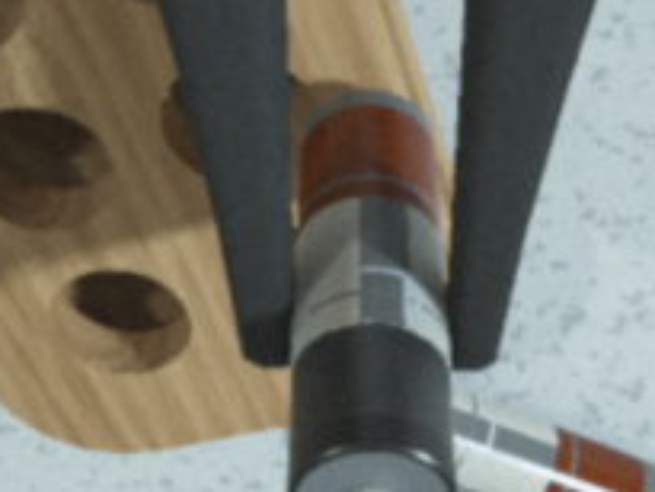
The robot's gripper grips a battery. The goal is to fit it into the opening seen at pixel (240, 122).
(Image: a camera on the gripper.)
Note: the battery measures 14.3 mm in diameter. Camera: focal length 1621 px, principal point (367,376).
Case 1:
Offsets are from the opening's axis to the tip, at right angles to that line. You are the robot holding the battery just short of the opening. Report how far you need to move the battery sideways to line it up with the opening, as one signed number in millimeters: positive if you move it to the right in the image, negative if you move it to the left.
-13.6 mm
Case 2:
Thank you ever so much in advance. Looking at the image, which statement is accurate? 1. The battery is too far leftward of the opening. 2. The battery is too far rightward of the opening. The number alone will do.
2
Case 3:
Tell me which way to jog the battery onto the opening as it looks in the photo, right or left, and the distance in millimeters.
Left, 13.6 millimeters
